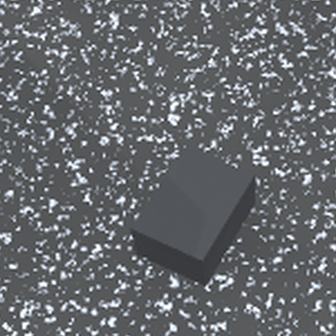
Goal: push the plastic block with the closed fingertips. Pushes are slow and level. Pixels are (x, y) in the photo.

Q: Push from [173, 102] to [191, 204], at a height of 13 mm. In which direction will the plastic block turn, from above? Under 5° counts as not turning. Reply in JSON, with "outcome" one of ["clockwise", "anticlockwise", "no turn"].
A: {"outcome": "no turn"}
